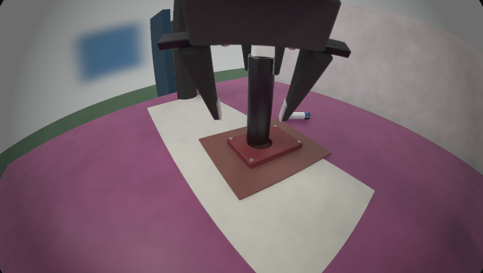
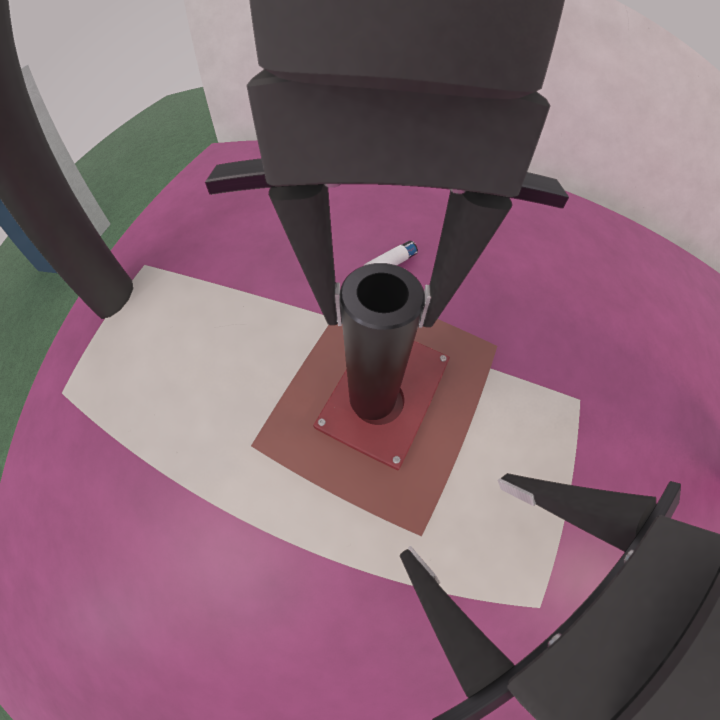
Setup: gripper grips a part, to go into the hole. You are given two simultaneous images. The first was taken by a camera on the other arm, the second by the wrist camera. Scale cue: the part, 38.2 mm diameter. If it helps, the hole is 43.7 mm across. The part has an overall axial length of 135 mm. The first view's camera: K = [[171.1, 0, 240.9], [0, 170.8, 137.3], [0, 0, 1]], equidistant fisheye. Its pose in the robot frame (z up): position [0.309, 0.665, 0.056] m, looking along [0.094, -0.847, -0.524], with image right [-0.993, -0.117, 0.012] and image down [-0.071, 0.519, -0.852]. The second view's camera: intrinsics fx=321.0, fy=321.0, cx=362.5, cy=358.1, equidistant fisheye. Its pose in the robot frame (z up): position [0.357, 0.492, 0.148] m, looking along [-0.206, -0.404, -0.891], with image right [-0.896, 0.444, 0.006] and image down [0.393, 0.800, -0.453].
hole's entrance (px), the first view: (259, 141)
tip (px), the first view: (257, 139)
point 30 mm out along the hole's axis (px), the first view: (260, 126)
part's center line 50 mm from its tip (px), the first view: (259, 112)
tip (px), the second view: (372, 397)
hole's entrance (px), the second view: (378, 399)
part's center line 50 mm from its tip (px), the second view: (375, 372)
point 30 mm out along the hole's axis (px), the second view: (380, 385)
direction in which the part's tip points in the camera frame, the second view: [-0.01, 0.45, 0.89]
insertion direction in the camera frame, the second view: [-0.01, 0.45, 0.89]
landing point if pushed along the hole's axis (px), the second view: (372, 399)
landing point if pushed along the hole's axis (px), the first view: (257, 140)
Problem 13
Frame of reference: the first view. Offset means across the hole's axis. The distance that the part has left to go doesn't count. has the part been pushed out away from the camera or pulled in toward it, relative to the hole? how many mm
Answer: pushed out away from the camera, 2 mm
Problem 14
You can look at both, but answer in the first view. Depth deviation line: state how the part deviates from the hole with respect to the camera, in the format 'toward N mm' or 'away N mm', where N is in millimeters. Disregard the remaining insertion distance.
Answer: away 2 mm
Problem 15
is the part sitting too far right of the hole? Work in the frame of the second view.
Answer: no
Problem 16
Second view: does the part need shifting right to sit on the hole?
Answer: yes
